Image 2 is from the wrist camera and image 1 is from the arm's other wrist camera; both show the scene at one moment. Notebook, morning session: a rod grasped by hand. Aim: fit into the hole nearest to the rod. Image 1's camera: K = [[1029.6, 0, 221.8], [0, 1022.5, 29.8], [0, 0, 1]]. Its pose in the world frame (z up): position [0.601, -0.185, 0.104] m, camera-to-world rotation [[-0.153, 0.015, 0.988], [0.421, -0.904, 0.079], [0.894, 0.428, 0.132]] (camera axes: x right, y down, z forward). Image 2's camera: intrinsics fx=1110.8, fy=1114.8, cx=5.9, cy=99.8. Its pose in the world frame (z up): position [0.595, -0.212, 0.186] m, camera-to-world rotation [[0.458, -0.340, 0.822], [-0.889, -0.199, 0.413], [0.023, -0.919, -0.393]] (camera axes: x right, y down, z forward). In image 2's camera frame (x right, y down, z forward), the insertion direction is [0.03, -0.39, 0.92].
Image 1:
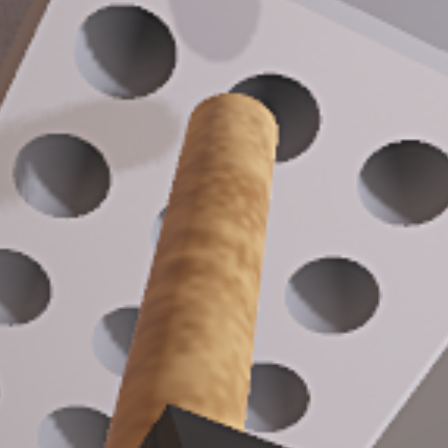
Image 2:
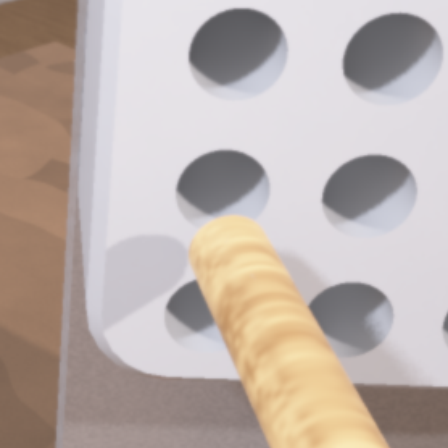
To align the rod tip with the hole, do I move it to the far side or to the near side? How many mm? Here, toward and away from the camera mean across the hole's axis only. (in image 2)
Near side, 3.8 mm
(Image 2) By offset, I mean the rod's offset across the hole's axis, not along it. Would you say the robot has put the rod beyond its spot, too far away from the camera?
Yes
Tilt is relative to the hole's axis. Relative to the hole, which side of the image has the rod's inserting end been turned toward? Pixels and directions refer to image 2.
Left
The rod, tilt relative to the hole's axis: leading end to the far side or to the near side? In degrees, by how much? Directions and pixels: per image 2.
Near side, 3°
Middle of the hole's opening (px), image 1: [269, 119]
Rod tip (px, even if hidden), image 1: [233, 125]
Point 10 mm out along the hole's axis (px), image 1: [269, 167]
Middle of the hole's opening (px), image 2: [222, 191]
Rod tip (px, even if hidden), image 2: [225, 245]
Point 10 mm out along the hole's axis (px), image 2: [237, 236]
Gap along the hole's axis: 5.0 mm
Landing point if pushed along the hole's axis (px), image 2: [218, 223]
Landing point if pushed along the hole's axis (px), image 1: [235, 103]
